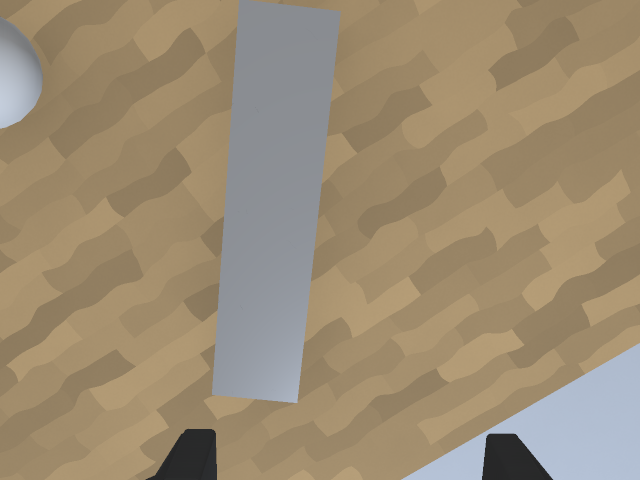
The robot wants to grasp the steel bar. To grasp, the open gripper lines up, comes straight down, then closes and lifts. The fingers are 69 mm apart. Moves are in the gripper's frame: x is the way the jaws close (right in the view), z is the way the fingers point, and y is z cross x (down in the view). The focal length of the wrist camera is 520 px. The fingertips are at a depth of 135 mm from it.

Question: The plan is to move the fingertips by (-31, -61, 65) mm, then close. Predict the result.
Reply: It's held firmly, and lifts cleanly.

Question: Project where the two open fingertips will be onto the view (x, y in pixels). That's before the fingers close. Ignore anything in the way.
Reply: (159, 191) and (355, 195)
